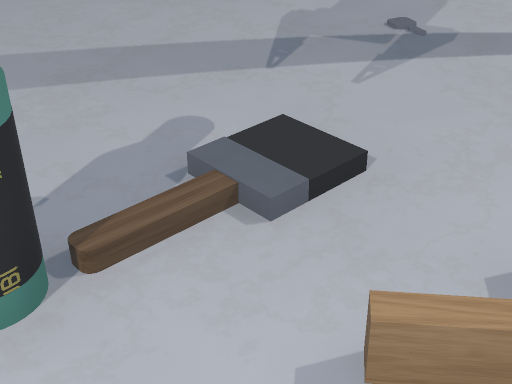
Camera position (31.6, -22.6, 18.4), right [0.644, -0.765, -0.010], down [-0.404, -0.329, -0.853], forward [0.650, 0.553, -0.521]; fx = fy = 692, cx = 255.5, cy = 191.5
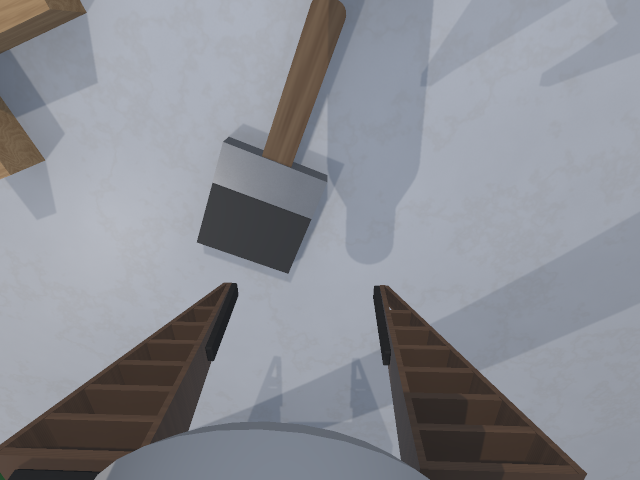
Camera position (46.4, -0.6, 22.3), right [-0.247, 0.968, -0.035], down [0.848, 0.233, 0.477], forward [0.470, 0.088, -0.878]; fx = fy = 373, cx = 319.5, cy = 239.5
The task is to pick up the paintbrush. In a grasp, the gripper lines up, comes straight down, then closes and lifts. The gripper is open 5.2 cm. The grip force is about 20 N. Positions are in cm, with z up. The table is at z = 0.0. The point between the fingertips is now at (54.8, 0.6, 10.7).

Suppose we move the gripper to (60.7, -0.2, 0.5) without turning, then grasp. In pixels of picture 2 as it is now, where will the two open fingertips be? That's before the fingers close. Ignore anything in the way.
(248, 265) and (323, 266)

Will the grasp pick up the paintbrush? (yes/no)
no

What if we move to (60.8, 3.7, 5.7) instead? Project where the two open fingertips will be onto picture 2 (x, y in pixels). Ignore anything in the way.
(295, 331) and (385, 332)

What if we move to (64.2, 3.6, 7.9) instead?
(277, 400) and (368, 402)

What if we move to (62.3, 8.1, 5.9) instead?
(360, 365) and (446, 368)

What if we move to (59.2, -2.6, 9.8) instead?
(158, 337) and (273, 339)
